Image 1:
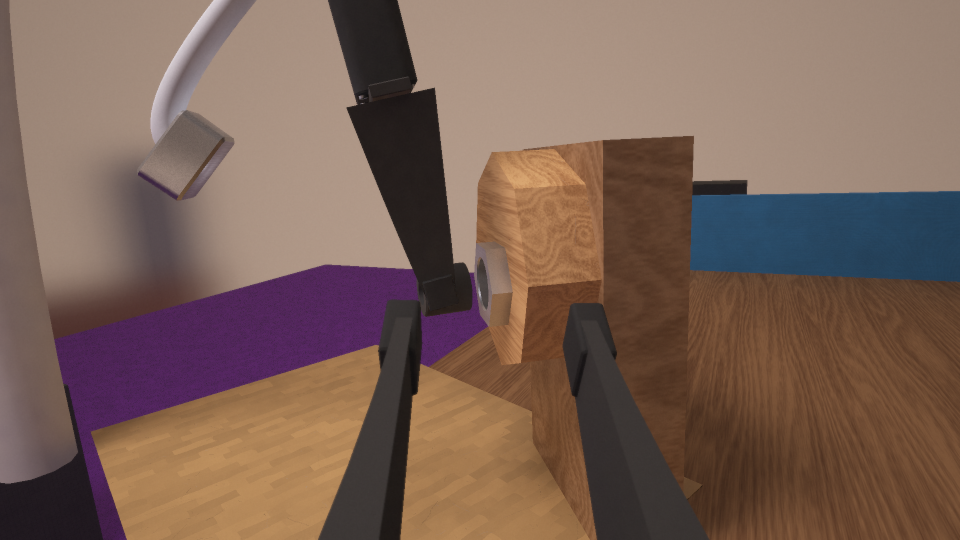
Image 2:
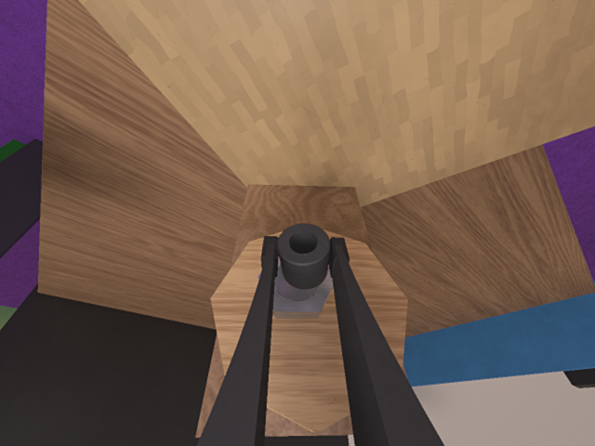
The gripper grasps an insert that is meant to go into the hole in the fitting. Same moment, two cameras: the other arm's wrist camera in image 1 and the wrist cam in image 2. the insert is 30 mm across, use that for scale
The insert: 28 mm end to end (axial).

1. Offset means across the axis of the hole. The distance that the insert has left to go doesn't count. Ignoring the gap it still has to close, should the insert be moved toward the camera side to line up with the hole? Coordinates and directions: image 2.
Yes
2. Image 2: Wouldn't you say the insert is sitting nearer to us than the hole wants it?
No
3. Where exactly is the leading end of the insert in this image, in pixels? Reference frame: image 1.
[465, 286]
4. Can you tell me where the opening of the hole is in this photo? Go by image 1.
[482, 284]
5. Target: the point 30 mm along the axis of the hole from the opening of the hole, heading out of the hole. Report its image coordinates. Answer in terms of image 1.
[433, 288]
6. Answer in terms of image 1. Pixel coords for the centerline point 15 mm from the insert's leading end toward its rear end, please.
[442, 289]
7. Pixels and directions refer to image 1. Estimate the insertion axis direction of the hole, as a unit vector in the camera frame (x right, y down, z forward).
[0.98, -0.09, 0.19]
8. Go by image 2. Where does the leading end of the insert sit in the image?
[304, 268]
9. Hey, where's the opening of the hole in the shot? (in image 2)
[297, 277]
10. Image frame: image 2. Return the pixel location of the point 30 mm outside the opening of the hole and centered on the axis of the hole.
[299, 252]
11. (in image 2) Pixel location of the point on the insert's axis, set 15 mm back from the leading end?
[304, 255]
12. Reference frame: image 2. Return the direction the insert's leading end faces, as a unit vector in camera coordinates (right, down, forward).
[0.05, 0.67, 0.74]
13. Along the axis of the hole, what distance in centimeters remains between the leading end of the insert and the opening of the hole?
1.0 cm
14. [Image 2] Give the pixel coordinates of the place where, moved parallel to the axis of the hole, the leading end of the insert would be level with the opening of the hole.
[303, 275]
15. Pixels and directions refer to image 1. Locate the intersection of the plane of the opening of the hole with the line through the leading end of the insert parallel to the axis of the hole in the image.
[481, 284]
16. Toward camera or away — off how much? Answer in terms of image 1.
5 mm away from the camera.
